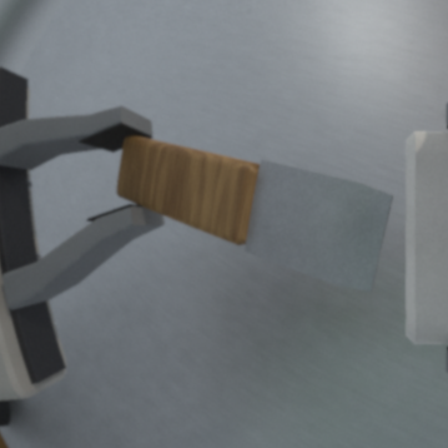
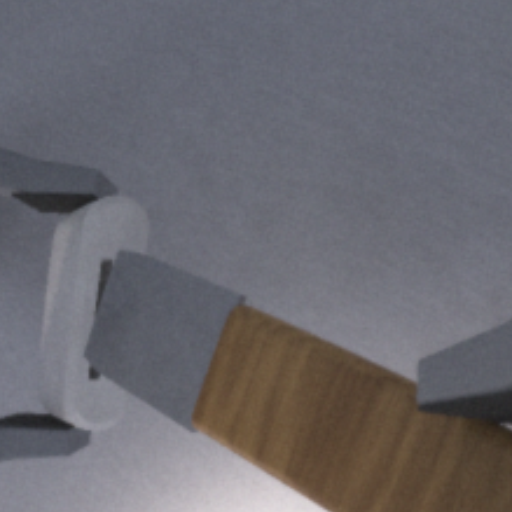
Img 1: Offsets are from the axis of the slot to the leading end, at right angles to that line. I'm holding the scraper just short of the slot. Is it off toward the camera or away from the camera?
It's off toward the camera.

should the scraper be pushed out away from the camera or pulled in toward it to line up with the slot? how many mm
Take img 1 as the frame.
pushed out away from the camera, 1.9 mm

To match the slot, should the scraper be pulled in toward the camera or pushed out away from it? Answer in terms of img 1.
Pushed out

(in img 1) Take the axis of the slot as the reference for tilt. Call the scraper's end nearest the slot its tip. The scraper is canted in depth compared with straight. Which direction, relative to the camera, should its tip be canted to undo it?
Away from the camera

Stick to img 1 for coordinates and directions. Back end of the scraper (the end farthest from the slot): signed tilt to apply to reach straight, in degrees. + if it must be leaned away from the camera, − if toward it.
-17°

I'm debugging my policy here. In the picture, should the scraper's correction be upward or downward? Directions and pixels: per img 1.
Upward

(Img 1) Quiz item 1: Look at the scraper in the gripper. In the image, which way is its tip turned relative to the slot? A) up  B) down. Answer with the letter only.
B

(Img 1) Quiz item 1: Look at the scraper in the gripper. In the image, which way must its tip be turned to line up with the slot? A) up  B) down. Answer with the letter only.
A
